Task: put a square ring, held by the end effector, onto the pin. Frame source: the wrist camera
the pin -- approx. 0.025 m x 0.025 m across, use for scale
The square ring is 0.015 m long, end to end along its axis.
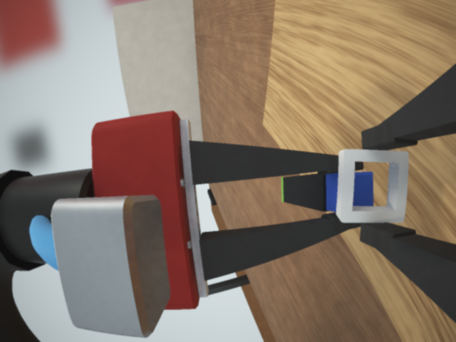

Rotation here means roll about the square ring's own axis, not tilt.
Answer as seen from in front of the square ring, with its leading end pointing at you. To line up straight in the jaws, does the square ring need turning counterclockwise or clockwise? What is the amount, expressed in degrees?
clockwise, 1 degree
